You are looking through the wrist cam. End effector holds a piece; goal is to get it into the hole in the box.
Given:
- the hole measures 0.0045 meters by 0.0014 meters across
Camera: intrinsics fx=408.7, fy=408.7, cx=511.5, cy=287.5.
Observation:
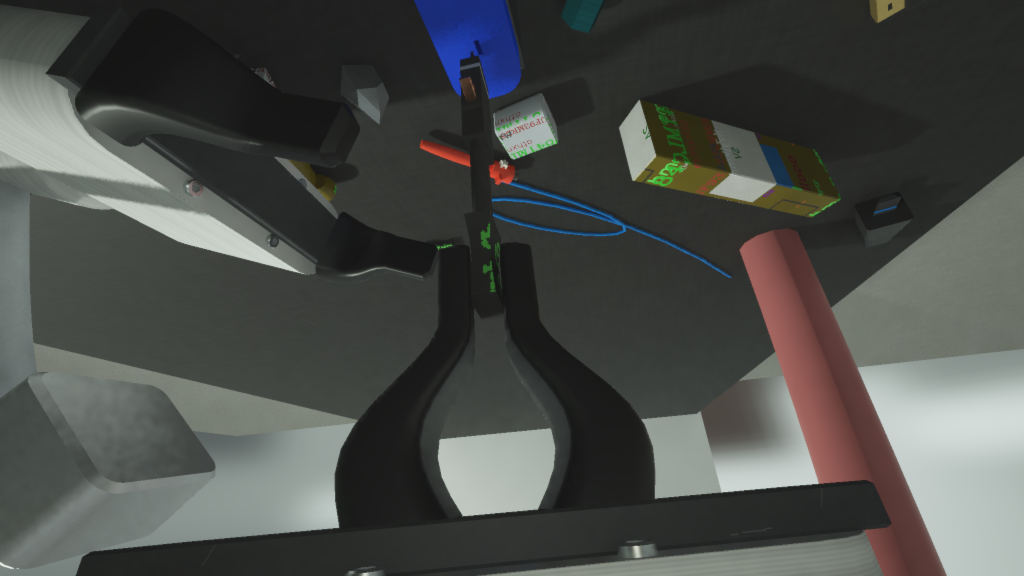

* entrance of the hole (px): (478, 47)
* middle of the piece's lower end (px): (473, 57)
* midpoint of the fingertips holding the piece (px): (485, 257)
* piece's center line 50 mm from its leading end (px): (481, 186)
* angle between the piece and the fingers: 0°
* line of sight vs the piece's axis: 32°
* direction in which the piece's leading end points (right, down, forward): [-0.08, -0.88, 0.47]
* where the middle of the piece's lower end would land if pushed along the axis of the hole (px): (473, 54)

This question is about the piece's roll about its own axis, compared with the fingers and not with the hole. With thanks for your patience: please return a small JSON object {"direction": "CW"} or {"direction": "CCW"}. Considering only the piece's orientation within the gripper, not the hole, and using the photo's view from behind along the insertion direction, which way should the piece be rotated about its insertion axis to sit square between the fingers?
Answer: {"direction": "CW"}

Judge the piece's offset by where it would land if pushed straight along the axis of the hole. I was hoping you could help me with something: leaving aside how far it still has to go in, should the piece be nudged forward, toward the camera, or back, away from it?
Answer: forward

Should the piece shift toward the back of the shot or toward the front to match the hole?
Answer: Toward the front

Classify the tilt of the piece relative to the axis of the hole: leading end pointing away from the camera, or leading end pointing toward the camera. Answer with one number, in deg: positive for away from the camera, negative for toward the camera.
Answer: 2

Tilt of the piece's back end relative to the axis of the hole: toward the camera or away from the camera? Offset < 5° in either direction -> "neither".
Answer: neither
